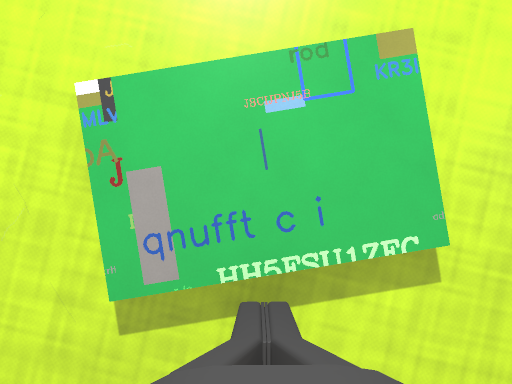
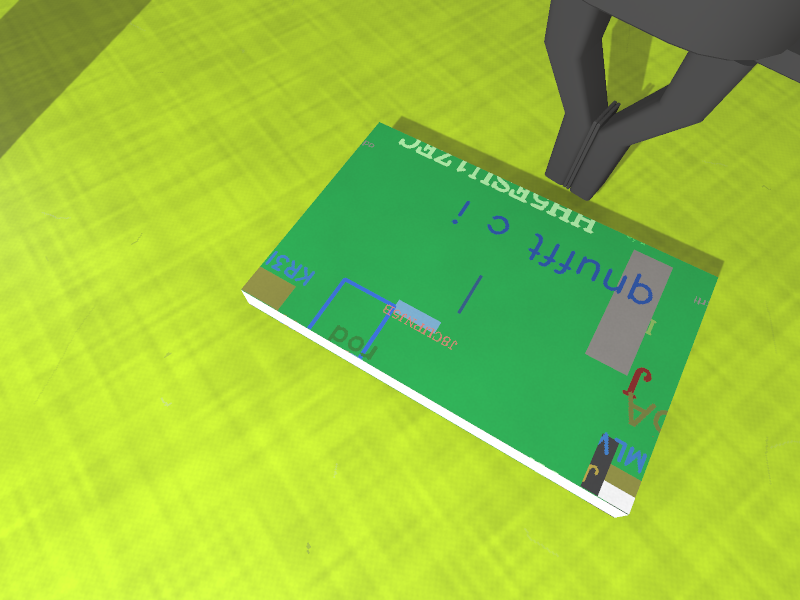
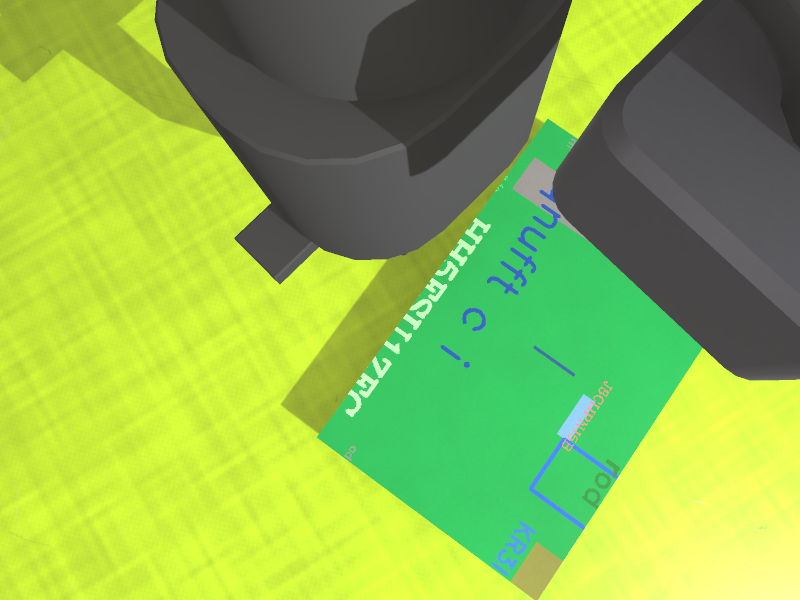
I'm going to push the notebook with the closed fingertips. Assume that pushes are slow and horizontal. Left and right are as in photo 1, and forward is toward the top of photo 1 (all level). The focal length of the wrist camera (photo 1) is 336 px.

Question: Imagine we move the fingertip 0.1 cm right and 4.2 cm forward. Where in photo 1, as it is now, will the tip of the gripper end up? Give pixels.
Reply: (266, 222)

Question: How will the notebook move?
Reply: It slides along with almost no turn.
